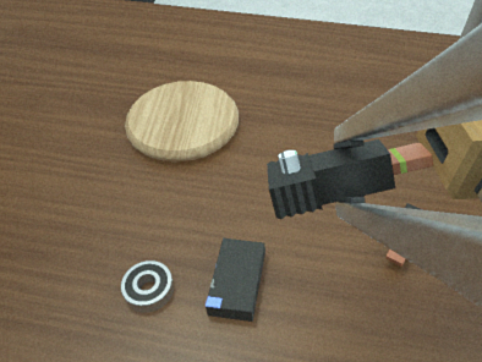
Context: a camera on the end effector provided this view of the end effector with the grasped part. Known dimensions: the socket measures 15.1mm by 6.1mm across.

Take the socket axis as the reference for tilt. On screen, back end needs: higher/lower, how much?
Higher, 12°
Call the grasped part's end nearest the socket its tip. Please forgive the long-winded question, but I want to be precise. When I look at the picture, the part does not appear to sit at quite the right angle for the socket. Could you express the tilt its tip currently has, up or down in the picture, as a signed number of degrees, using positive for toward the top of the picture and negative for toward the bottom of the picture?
+12°
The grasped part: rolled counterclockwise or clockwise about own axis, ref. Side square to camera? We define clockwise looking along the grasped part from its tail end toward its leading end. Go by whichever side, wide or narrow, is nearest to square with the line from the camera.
Clockwise
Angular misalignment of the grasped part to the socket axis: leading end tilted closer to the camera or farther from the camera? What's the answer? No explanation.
Closer
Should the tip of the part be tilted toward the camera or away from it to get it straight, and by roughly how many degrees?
Away from the camera, 14°
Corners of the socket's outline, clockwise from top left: [430, 120], [449, 151], [442, 165], [424, 135]
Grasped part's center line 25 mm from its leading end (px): [352, 170]
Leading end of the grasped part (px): [426, 153]
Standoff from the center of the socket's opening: 1.7 mm
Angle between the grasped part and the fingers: 104°
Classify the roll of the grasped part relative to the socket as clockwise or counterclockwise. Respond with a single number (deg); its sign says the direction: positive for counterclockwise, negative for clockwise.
+25
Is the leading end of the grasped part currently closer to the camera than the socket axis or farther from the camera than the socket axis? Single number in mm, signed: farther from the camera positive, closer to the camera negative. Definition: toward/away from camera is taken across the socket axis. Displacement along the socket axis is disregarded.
+3.4
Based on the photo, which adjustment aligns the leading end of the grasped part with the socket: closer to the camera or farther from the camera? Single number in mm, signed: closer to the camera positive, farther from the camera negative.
+3.4
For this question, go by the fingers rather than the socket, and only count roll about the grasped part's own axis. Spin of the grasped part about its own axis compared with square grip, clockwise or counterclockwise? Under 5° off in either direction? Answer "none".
Clockwise
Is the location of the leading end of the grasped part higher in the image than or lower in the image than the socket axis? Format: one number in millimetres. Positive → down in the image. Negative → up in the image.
+3.6
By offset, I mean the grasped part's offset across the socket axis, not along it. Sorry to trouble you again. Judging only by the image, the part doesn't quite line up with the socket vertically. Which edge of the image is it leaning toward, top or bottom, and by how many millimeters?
Bottom, 3.6 mm
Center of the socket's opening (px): [436, 142]
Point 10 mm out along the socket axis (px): [408, 143]
